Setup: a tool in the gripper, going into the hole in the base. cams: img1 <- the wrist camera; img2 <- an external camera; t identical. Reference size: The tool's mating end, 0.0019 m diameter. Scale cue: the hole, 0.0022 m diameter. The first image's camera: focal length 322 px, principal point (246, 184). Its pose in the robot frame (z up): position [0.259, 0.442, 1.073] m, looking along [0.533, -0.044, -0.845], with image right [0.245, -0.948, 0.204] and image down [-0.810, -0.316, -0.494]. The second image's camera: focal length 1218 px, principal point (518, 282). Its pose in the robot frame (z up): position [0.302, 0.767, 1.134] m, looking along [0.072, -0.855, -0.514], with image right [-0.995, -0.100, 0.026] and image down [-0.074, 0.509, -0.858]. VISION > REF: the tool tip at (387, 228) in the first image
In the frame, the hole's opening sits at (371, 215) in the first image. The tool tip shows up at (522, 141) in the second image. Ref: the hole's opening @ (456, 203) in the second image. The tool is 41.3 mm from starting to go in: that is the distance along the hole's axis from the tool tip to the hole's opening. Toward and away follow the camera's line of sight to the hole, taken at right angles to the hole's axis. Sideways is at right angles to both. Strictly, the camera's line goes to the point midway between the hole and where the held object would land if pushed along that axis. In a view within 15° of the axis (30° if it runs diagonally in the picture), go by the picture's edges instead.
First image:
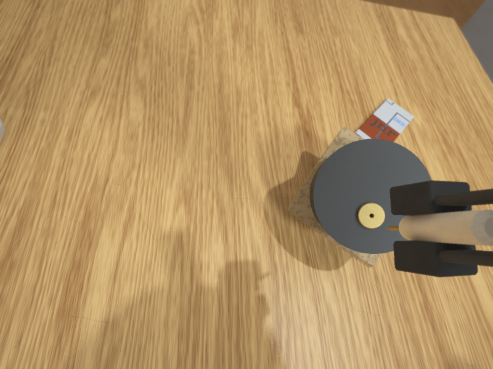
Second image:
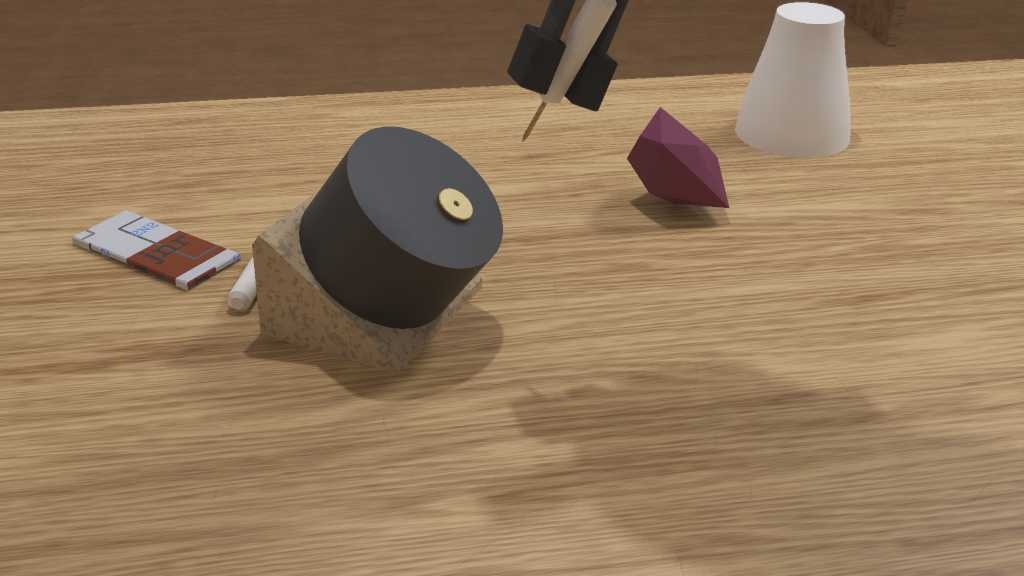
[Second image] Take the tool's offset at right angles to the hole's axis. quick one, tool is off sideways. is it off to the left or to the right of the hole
to the right

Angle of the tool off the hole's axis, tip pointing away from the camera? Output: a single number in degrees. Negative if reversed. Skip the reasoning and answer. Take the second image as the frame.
-4

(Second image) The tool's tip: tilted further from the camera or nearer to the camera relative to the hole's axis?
Nearer

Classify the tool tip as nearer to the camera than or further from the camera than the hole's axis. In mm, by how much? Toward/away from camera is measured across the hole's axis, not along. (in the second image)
1.6 mm nearer

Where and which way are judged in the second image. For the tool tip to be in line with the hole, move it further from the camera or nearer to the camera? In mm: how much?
1.6 mm further

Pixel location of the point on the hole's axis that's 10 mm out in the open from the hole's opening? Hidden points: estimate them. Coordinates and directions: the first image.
(376, 217)

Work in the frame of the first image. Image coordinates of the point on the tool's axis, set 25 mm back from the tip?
(415, 227)

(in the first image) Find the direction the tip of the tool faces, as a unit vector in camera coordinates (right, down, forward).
[0.00, 0.13, 0.99]

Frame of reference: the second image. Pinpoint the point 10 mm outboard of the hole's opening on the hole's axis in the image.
(470, 187)

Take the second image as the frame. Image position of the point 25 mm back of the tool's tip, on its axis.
(553, 86)

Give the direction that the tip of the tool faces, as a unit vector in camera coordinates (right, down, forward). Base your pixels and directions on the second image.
[-0.43, 0.70, 0.57]

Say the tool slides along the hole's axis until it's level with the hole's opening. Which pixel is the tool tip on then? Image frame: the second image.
(462, 211)

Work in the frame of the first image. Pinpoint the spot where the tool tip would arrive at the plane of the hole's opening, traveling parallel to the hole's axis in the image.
(365, 220)

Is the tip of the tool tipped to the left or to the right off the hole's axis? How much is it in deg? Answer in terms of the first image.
8° left

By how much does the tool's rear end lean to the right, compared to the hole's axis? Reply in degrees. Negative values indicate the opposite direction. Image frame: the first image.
8
